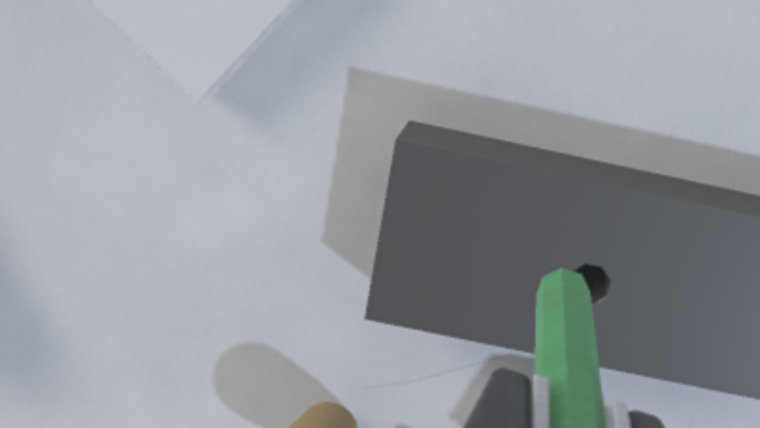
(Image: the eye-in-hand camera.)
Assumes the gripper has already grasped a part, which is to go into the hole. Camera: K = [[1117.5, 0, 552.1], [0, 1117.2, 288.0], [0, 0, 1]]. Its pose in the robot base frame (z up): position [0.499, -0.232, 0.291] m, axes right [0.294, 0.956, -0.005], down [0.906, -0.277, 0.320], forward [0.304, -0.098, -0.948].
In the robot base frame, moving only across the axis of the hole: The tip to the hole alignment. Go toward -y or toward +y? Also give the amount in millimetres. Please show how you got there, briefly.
Move to the right ≈ 5.5 mm, along [0.24, 0.97, 0.00]
Move away from the viewer ≈ 24.7 mm, along [0.97, -0.24, 0.00]
y: 5.5 × 0.97 + 24.7 × -0.24 = -0.6 mm
Final answer: -y, 0.6 mm
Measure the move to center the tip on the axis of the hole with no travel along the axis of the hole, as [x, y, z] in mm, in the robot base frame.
[25.2, -0.5, 0.0]
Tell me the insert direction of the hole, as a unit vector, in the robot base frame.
[0.00, 0.00, -1.00]
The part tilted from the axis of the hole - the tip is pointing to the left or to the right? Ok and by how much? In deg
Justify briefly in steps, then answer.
Tip at [563, 292]
50 mm back along its center line: [568, 412]
If it were straight, that would be at [564, 411]
The difference has a component of 4.0 px to the right
At about 7.4 px/mm, that's 4.0 / 7.4 = 0.5 mm
Its back end leans asin(0.5 / 50) = 1° that way, so its tip points to the left
Final answer: left, 1 degree
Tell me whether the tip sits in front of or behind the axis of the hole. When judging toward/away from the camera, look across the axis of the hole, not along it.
in front
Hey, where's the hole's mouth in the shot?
[589, 284]
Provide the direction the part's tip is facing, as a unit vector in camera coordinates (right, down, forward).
[-0.01, -0.32, 0.95]
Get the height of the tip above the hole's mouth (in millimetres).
77.3 mm
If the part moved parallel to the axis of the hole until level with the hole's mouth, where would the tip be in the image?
[561, 189]
